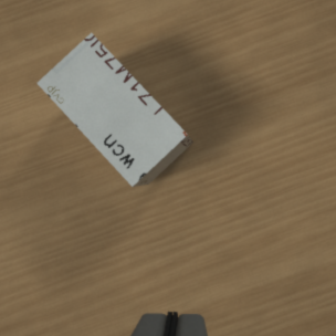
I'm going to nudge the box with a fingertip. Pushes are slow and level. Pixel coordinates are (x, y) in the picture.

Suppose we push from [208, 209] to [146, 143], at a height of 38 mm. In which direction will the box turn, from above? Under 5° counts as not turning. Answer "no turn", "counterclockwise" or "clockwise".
no turn
